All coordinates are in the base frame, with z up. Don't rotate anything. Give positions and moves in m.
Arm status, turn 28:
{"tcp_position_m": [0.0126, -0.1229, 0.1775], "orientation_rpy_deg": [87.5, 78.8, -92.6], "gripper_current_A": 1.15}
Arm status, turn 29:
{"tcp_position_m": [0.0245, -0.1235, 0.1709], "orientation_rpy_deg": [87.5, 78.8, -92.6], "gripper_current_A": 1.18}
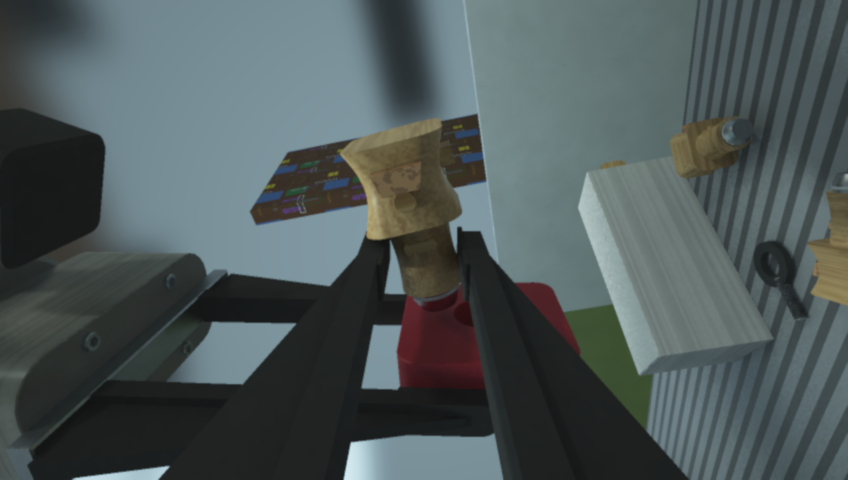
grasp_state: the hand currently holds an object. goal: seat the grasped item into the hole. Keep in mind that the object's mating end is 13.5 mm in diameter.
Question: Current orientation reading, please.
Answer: [87.5, 78.8, -92.6]

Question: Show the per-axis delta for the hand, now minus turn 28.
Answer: [0.0119, -0.0006, -0.0066]
